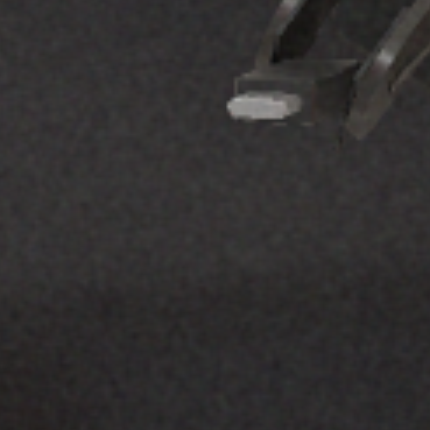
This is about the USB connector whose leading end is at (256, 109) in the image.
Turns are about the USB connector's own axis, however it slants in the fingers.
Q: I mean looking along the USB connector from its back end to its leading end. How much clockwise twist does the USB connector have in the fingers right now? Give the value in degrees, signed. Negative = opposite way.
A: 28
